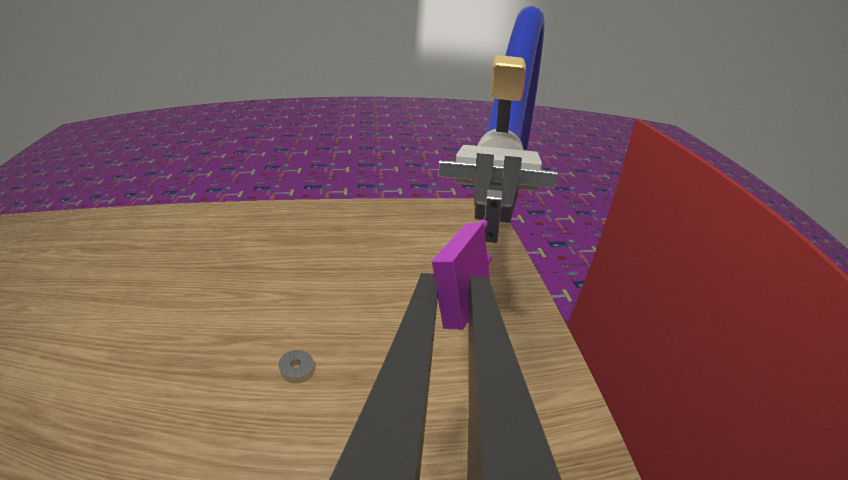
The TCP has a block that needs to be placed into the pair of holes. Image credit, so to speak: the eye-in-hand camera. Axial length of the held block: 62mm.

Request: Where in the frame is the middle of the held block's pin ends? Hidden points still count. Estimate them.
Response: (486, 240)

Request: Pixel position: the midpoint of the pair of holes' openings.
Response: (492, 220)

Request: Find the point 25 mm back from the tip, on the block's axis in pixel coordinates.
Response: (473, 259)

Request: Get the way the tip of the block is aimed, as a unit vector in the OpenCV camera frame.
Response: [0.37, -0.34, 0.87]

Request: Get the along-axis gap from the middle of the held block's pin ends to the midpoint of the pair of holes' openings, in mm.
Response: 29

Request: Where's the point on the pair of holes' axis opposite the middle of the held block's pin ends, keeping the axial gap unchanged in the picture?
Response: (489, 239)

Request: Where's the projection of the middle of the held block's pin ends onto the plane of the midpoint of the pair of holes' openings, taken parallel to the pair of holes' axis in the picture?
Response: (488, 221)

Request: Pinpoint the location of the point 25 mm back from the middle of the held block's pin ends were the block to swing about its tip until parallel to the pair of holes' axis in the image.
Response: (482, 261)

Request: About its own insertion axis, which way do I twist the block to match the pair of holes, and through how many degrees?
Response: Clockwise, through 12 degrees.

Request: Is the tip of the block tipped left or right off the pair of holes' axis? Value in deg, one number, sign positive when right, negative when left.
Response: 10

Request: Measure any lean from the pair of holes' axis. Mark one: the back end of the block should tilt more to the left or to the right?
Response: right

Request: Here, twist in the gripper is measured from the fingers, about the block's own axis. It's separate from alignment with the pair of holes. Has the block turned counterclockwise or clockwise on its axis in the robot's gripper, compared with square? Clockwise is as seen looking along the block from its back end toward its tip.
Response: counterclockwise

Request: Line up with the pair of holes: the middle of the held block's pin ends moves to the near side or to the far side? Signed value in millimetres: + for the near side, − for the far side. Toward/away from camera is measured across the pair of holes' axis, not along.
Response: 1
